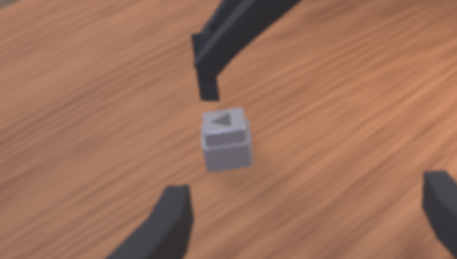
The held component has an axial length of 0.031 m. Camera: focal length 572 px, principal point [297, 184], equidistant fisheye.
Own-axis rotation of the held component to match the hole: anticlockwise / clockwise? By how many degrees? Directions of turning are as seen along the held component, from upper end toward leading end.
Can't tell exactly from this view: probably between 16 degrees clockwise and 12 degrees anticlockwise. I'd look again from closer, or from another side.
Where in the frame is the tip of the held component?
[213, 99]
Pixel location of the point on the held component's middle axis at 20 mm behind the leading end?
[207, 55]
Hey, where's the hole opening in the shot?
[223, 120]
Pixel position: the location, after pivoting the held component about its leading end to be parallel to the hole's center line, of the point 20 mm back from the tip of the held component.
[207, 61]
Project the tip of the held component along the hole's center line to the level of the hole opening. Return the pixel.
[216, 120]
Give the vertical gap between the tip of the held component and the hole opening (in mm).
11.9
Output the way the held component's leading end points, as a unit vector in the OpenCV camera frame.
[0.09, 0.91, 0.40]
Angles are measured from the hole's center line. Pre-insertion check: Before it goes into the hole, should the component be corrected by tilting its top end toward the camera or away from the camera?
Its top end should be tilted 19° toward the camera.
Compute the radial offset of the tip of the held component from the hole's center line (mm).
3.0
